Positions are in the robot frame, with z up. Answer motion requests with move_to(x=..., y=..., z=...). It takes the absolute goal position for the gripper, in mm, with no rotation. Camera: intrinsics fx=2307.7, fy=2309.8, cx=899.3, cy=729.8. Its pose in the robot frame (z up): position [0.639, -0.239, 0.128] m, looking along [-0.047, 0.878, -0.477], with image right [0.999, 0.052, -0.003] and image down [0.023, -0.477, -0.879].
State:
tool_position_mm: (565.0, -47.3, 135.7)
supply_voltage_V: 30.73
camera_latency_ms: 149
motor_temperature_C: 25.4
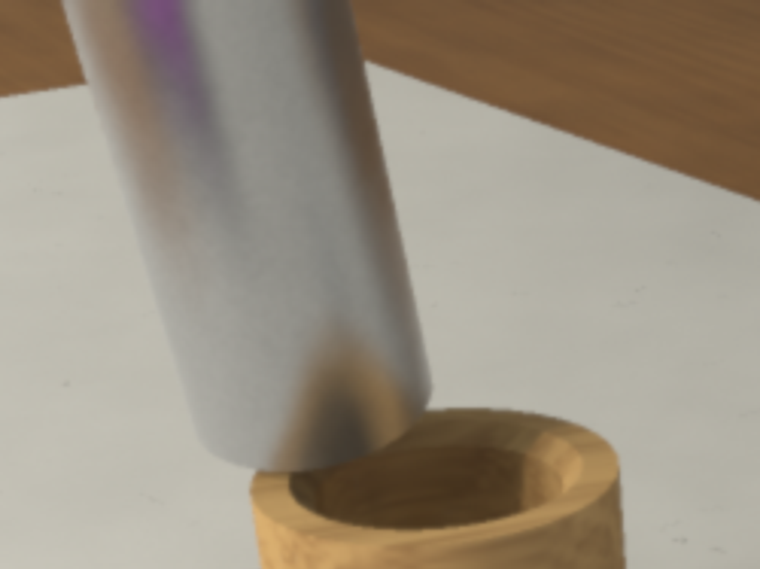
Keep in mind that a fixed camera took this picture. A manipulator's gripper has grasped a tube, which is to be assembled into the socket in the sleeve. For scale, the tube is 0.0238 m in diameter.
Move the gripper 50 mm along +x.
move_to(x=615.0, y=-47.3, z=135.7)

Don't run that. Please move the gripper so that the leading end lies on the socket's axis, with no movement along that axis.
move_to(x=578.7, y=-54.6, z=135.7)
